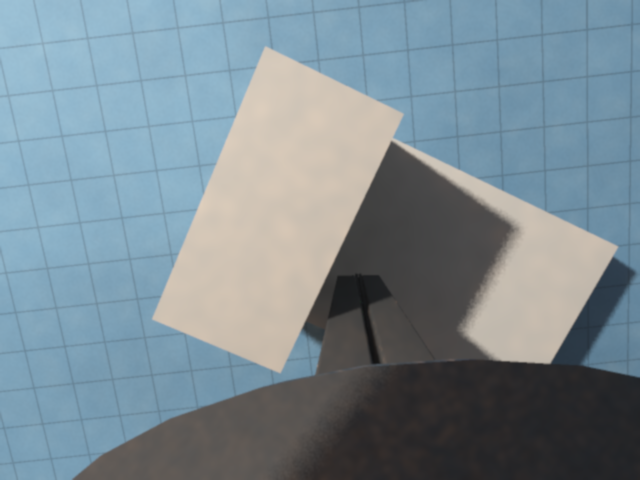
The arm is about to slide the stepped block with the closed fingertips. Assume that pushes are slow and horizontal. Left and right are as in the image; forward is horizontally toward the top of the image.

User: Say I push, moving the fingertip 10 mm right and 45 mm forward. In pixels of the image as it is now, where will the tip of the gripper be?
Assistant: (408, 86)

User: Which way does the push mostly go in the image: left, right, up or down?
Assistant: up

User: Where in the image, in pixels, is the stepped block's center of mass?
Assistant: (362, 240)

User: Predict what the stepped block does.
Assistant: It slides along with almost no turn.

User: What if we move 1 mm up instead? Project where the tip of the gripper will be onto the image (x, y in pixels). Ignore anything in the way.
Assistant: (357, 287)
